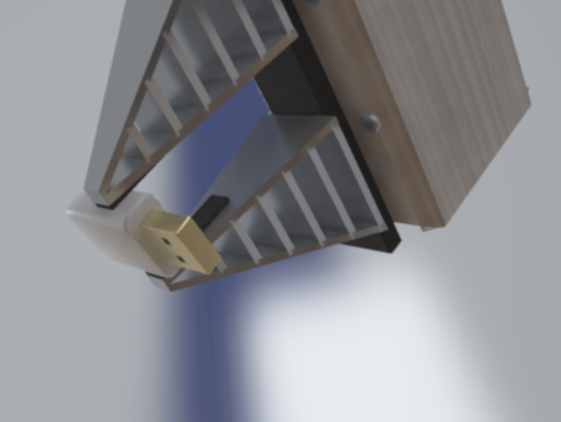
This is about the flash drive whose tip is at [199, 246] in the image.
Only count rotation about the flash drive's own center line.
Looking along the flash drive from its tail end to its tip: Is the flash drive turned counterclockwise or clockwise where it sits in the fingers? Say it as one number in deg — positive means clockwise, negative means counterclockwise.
4.5

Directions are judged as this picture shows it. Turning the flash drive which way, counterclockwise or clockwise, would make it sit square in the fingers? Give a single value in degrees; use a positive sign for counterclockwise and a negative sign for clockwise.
-4.5
